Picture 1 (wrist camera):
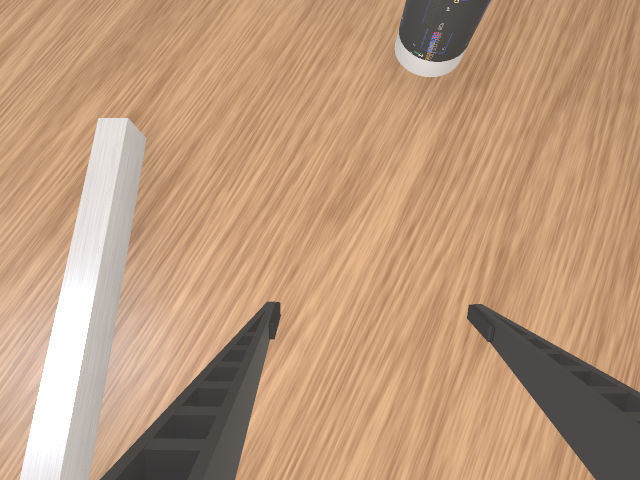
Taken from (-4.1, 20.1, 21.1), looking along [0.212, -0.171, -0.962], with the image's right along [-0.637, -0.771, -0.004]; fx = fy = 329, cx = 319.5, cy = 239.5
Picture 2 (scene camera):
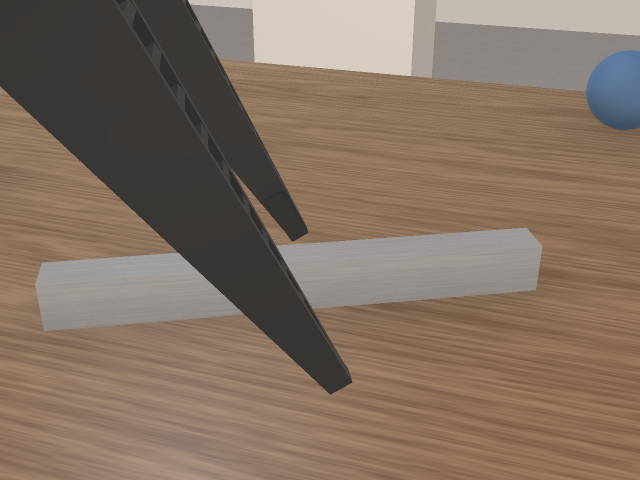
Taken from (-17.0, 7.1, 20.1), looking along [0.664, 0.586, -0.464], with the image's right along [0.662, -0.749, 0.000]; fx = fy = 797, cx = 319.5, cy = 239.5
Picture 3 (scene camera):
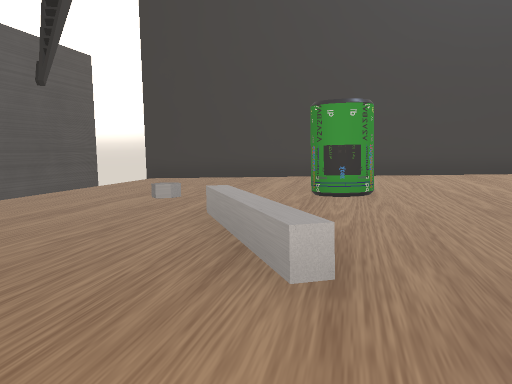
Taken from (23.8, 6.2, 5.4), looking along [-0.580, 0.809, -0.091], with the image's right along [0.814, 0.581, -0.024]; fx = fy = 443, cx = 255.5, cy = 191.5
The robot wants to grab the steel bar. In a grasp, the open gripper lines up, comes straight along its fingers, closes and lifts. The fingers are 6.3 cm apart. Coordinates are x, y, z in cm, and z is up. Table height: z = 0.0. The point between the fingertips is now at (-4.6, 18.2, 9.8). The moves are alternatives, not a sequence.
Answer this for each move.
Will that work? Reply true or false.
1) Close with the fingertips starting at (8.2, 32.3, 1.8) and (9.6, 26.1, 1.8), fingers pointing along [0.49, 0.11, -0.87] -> false
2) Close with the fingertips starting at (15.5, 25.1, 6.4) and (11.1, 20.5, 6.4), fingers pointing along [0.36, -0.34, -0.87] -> false
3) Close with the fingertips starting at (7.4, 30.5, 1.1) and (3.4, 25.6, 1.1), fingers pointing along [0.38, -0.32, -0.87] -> true
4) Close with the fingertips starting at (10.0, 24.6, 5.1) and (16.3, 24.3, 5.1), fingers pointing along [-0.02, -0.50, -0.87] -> false
